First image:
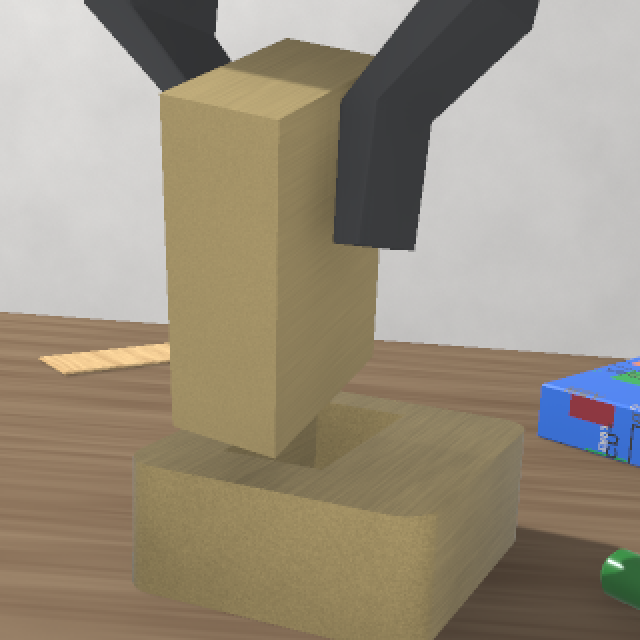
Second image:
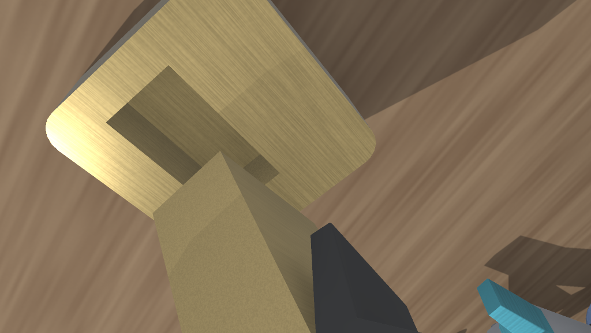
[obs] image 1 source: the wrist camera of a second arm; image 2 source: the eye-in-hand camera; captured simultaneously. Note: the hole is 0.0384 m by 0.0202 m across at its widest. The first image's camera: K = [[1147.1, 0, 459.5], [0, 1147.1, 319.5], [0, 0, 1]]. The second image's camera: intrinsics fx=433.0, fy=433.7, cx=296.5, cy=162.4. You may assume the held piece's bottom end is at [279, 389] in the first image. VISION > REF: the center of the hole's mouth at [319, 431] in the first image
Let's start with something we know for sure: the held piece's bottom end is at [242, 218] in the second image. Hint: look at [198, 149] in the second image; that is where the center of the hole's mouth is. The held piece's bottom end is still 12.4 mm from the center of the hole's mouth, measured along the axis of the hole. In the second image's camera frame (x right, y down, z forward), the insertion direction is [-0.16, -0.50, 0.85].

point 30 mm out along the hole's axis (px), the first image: [326, 281]
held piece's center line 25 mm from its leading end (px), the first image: [280, 265]
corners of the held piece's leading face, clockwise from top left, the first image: [172, 426], [282, 331], [373, 356], [274, 458]
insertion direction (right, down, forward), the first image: [-0.07, 0.98, 0.21]
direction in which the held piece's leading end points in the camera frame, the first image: [-0.09, 0.87, 0.48]
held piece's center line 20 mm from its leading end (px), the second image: [273, 283]
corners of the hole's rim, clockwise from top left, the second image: [105, 122], [168, 65], [279, 173], [223, 217]
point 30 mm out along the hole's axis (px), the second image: [192, 225]
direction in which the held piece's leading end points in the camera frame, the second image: [-0.40, -0.57, 0.72]
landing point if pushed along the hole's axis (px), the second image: [240, 190]
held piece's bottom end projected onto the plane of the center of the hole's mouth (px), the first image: [276, 454]

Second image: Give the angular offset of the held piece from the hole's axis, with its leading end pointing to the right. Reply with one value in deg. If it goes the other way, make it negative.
-15

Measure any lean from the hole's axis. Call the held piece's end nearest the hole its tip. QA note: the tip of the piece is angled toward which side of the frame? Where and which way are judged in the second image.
Left

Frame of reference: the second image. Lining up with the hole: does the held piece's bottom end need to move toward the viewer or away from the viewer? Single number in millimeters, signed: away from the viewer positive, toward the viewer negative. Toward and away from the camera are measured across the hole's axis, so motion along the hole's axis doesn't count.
-12

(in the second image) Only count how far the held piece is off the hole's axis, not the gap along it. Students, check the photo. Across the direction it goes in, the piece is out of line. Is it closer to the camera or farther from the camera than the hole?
Farther

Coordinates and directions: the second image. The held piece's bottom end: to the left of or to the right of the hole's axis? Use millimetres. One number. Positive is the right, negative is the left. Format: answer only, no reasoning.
10

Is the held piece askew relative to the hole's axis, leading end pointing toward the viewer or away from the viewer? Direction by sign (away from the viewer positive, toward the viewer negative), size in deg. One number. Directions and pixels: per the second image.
-7

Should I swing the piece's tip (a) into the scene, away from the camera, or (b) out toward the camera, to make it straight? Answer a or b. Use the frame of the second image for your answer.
a

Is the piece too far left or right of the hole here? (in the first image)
left

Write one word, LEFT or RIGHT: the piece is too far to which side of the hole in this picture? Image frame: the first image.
LEFT
